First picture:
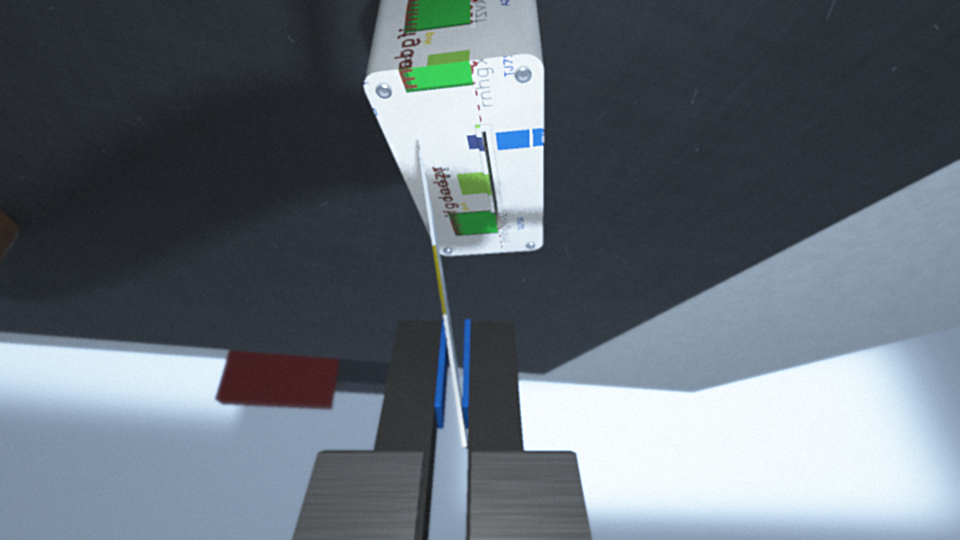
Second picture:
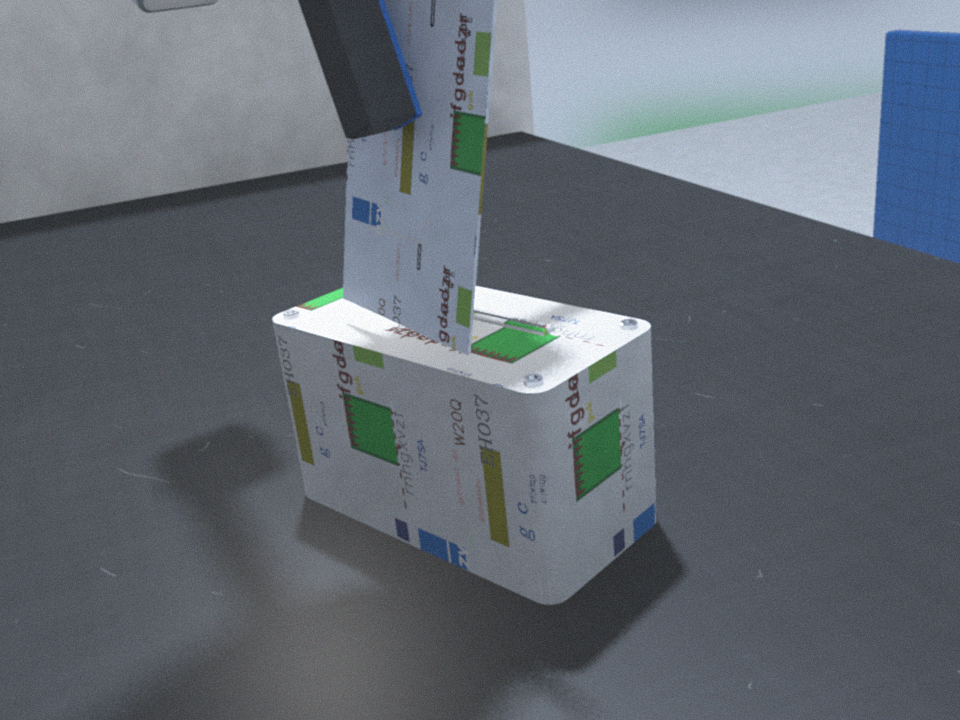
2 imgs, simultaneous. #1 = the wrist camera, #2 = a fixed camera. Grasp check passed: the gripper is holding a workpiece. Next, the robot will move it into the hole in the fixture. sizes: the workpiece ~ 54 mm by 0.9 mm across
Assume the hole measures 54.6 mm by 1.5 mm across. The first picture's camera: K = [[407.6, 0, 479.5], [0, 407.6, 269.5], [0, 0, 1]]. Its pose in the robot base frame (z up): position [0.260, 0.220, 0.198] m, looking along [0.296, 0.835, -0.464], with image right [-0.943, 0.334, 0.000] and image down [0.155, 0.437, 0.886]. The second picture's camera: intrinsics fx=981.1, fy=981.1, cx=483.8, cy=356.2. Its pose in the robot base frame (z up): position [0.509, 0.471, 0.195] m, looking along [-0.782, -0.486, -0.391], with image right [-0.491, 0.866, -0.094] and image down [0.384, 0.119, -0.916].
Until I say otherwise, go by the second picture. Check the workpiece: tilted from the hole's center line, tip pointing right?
No

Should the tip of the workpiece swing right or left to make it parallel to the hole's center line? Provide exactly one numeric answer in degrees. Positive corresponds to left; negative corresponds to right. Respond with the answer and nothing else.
-10

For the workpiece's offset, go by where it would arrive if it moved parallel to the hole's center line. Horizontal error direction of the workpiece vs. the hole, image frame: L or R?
L

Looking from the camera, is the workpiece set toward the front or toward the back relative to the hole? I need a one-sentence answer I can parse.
It is set toward the front.

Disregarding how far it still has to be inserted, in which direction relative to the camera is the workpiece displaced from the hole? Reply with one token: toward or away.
toward

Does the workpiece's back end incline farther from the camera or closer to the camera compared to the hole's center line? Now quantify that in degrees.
Farther, 4°

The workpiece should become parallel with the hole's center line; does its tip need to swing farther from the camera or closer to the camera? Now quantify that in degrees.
Farther, 4°

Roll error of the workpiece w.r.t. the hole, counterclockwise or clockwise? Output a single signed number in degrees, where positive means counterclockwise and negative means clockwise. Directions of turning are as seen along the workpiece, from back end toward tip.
-8

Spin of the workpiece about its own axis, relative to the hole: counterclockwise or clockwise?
Clockwise

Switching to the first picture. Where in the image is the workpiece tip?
(429, 199)

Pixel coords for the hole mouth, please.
(492, 187)

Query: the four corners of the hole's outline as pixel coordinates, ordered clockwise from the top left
(481, 133), (486, 133), (500, 226), (497, 227)

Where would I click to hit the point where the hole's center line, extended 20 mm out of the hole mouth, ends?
(493, 233)

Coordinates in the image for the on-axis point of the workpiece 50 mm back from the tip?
(449, 328)

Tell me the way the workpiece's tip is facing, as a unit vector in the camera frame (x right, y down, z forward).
[-0.18, -0.90, 0.41]

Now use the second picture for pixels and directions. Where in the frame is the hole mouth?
(466, 309)

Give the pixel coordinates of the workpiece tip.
(401, 325)

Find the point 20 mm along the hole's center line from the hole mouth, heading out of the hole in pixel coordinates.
(458, 239)

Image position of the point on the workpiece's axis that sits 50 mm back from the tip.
(412, 128)

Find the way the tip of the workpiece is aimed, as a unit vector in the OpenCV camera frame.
[-0.08, 0.94, 0.32]

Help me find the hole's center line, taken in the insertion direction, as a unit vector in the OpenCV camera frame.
[0.09, 0.92, 0.39]

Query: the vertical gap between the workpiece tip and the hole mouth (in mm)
4 mm

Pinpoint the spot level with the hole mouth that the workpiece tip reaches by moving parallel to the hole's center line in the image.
(403, 338)

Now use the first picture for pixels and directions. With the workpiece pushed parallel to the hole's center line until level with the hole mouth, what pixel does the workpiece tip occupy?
(429, 191)

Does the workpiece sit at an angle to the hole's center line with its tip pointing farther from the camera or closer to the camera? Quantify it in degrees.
Closer, 3°

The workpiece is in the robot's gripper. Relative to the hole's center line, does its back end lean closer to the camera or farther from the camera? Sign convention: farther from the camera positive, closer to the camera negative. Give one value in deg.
3
